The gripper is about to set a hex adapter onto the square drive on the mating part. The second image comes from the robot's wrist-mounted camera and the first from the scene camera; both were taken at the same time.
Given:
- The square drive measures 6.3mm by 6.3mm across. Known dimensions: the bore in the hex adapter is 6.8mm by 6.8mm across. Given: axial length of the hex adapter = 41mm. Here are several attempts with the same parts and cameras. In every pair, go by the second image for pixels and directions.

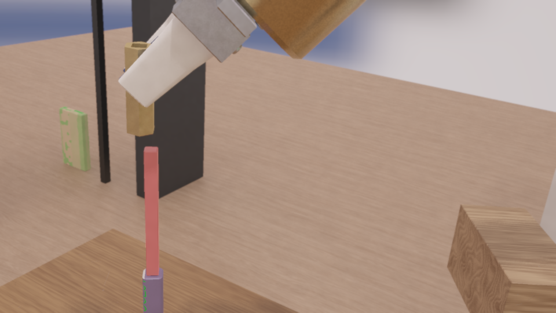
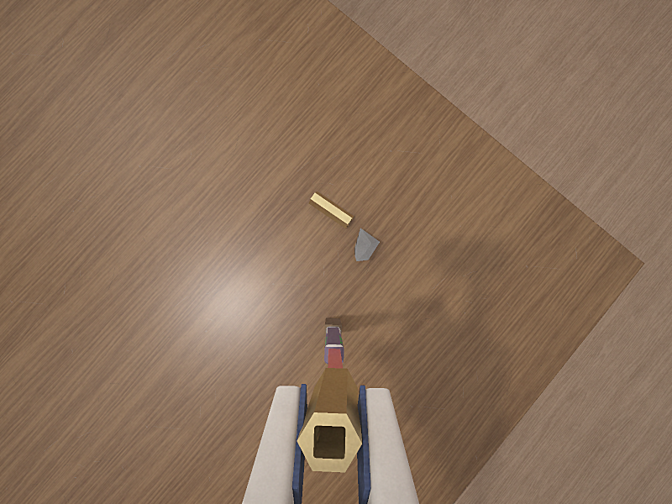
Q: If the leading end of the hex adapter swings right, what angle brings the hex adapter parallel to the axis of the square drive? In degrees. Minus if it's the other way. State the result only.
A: -3
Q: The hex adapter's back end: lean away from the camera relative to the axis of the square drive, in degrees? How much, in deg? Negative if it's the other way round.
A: 0
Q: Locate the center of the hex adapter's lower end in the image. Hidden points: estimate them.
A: [336, 387]
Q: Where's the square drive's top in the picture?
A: [336, 393]
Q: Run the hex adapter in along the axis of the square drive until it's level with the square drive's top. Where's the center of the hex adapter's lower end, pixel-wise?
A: [335, 379]

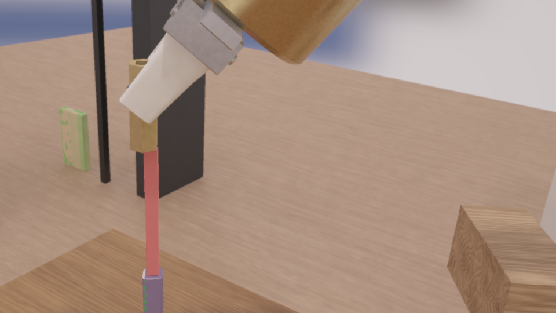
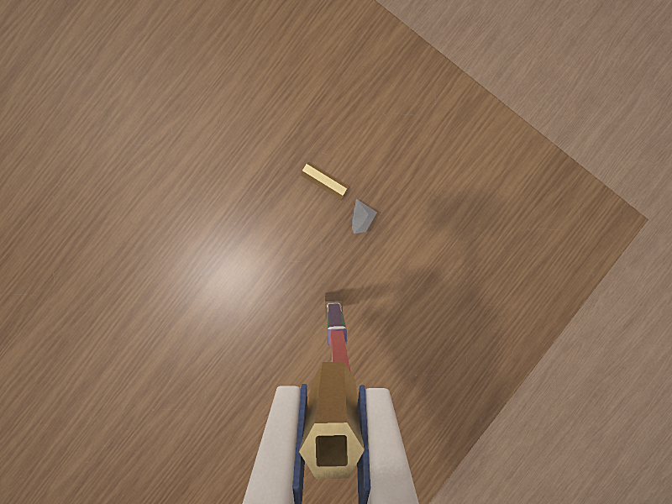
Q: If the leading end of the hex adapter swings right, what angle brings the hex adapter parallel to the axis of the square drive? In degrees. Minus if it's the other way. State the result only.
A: -2
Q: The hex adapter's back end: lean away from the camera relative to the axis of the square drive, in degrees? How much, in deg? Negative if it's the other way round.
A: +1
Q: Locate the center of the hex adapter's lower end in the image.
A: [333, 380]
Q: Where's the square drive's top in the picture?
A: [342, 387]
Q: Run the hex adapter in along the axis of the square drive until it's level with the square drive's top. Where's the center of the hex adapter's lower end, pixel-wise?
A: [333, 378]

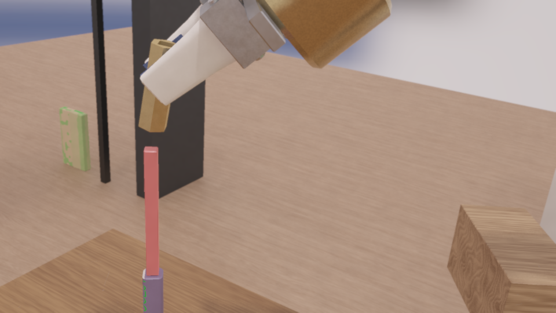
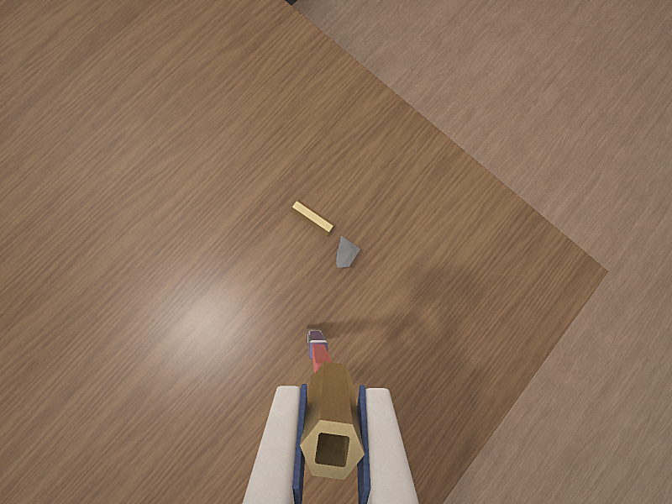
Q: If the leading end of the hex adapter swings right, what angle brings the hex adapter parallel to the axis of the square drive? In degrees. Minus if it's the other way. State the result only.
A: -4
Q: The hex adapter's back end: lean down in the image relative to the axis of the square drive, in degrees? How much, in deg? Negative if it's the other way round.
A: +9
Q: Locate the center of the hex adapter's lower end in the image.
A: [332, 380]
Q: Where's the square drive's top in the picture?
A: [324, 372]
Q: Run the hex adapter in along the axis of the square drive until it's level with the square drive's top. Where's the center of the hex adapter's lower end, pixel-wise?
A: [330, 375]

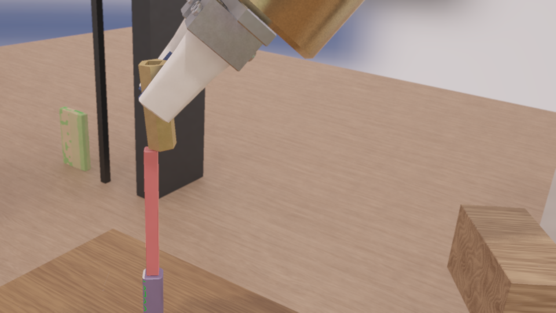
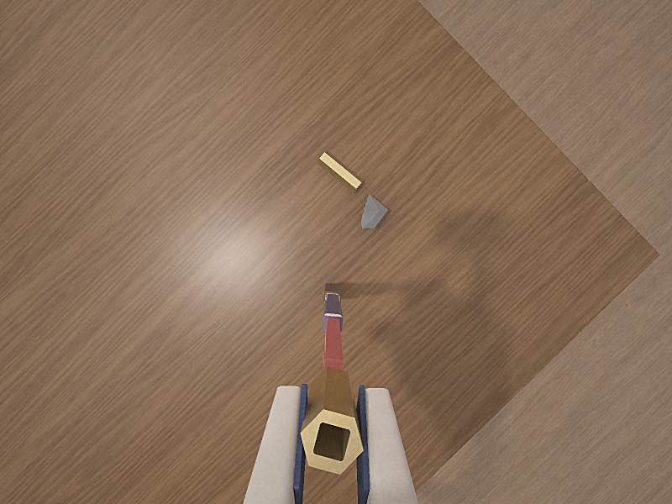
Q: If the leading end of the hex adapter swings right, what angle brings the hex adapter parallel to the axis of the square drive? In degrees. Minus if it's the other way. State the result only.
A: 0
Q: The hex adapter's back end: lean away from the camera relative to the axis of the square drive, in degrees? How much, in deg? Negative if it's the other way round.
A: -5
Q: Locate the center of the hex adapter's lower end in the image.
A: [332, 387]
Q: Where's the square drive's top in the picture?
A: [333, 369]
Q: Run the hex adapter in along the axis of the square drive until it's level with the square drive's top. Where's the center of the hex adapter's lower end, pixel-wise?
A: [332, 385]

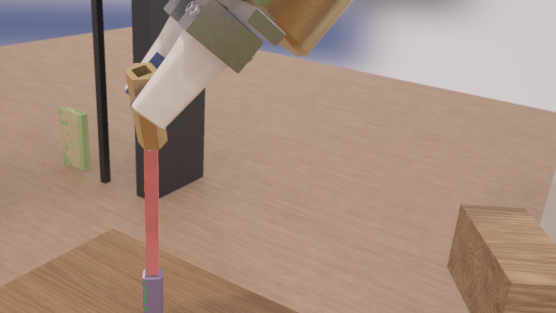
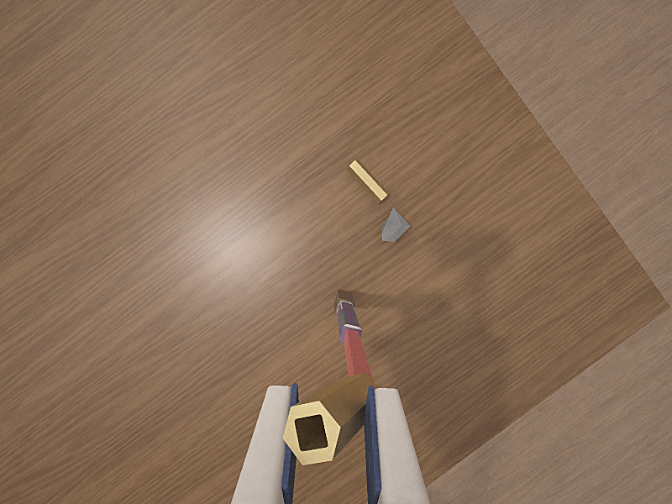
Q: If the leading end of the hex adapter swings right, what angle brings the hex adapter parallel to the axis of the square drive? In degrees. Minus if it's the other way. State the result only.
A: -17
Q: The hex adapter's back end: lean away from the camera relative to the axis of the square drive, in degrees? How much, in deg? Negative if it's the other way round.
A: -14
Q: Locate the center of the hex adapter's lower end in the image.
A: [360, 394]
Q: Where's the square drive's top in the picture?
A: [362, 386]
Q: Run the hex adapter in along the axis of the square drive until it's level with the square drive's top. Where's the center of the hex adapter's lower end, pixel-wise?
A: [359, 389]
